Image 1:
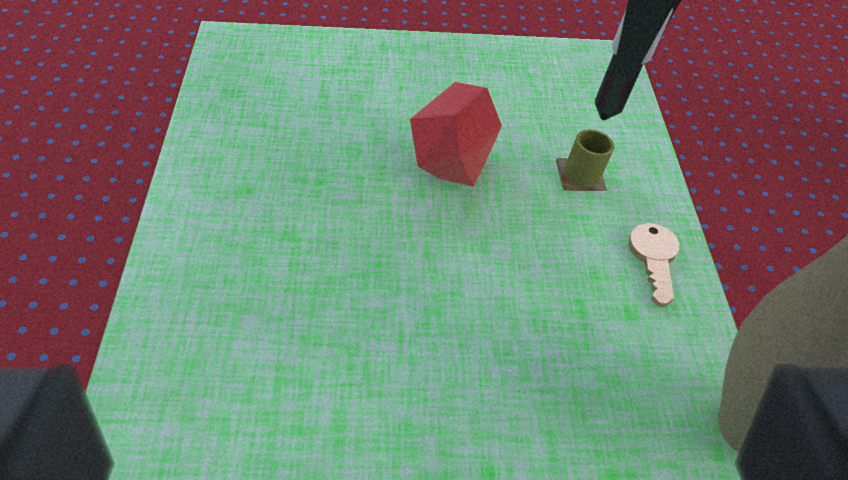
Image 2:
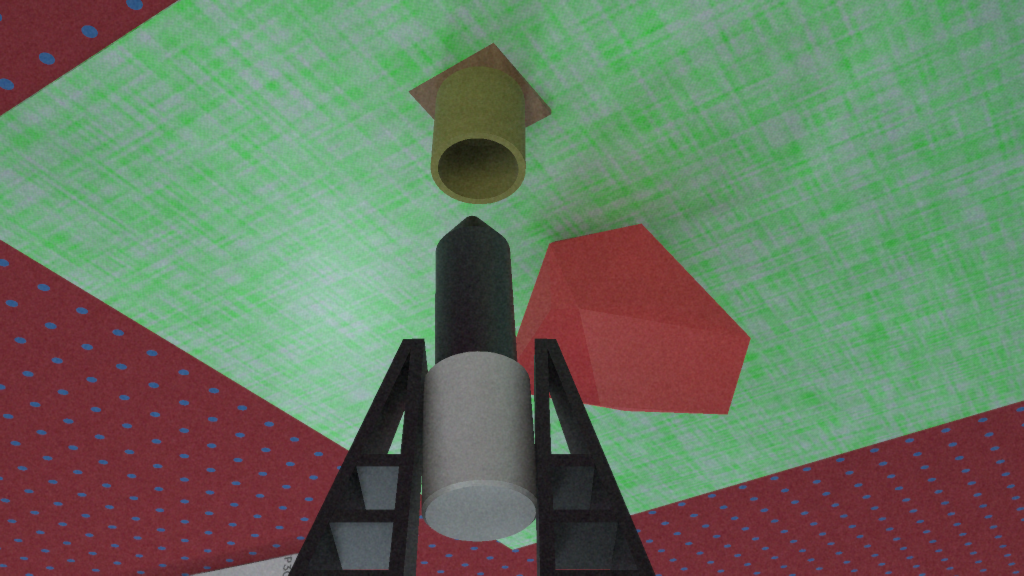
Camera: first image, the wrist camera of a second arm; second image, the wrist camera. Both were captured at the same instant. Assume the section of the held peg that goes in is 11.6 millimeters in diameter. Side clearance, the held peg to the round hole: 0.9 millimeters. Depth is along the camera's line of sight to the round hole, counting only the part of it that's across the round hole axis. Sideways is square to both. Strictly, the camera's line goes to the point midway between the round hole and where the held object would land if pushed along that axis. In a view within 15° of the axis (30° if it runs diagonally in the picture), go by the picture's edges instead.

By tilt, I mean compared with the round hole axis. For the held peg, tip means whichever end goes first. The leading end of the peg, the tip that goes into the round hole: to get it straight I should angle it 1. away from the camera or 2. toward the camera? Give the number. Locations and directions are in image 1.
2

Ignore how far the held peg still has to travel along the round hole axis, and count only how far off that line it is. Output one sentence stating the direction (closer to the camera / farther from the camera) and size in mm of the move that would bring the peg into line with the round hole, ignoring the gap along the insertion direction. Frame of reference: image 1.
Move it 0.9 mm closer to the camera.

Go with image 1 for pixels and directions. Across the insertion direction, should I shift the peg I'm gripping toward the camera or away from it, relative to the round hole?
I should shift it toward the camera.

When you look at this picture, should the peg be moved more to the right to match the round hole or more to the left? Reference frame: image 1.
right

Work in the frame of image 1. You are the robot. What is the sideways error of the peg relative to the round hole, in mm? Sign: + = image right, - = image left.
-0.8 mm
